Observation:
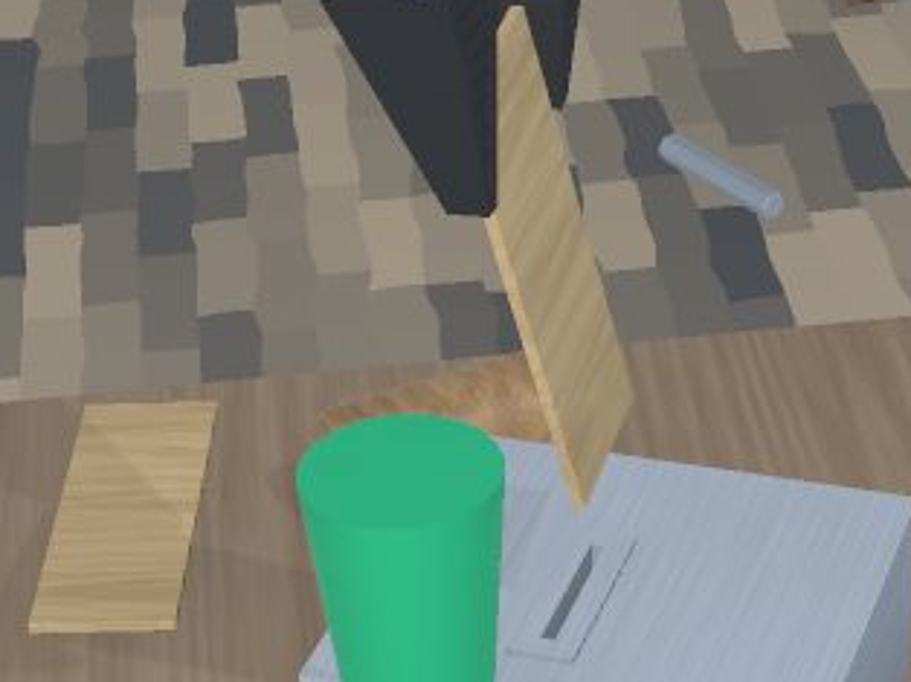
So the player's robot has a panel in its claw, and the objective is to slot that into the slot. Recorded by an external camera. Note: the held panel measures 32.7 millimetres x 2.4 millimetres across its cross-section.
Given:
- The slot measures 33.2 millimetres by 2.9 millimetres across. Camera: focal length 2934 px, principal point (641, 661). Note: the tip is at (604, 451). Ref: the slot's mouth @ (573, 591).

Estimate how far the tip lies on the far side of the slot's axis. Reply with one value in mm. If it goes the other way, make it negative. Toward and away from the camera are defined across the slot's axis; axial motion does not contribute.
7

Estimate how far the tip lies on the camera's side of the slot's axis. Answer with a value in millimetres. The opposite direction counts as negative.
-7

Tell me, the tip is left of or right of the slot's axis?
Right

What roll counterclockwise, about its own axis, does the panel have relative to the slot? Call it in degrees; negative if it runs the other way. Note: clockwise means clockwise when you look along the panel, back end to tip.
-1

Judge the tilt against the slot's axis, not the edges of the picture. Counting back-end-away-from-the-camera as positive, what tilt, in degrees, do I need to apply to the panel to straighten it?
7 degrees

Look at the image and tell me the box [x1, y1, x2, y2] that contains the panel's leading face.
[574, 396, 633, 508]

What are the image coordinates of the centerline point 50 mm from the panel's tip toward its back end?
(544, 250)

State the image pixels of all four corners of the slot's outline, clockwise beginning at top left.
(591, 544), (604, 546), (554, 639), (540, 637)

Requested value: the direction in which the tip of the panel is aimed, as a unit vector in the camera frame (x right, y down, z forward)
[0.21, 0.69, 0.69]

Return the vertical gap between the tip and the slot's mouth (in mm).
28 mm

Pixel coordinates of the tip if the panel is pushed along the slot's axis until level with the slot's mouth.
(608, 568)
